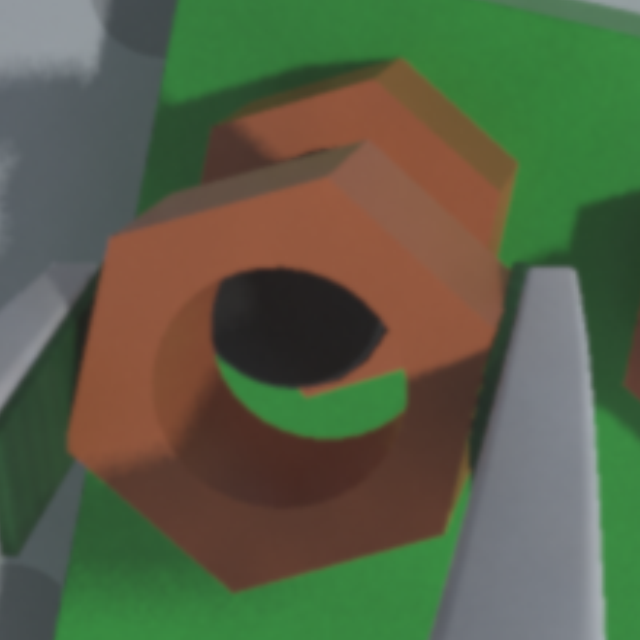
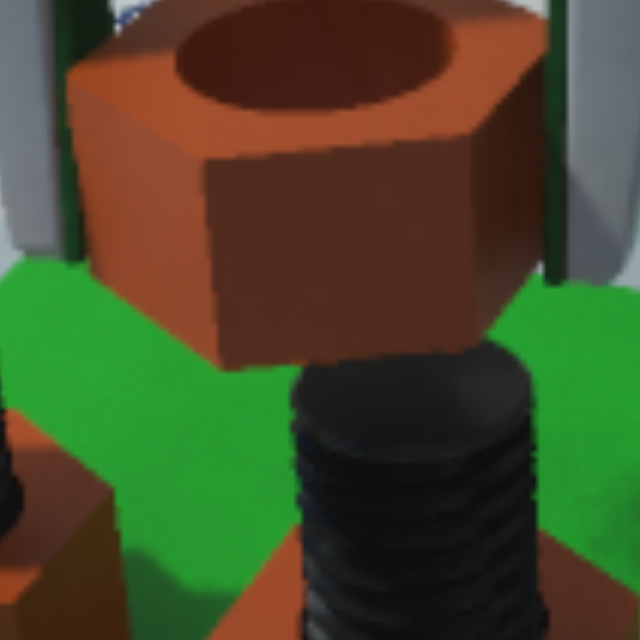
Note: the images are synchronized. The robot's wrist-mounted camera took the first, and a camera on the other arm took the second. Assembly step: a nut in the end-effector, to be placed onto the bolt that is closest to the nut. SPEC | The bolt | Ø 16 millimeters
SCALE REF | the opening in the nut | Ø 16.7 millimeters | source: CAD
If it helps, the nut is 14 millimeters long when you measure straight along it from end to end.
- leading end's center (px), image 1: [325, 329]
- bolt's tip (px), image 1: [289, 296]
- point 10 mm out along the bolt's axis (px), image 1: [256, 334]
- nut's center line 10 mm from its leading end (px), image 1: [292, 372]
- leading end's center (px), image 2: [329, 256]
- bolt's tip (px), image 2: [411, 383]
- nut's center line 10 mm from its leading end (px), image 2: [319, 107]
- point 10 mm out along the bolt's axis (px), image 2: [404, 241]
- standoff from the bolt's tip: 8.8 mm
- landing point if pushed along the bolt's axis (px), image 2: [337, 379]
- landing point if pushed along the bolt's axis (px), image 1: [350, 297]

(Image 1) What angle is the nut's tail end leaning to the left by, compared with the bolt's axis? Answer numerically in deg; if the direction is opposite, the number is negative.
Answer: 0

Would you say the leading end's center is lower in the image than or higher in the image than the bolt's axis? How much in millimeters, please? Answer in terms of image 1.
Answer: lower, 0.1 mm
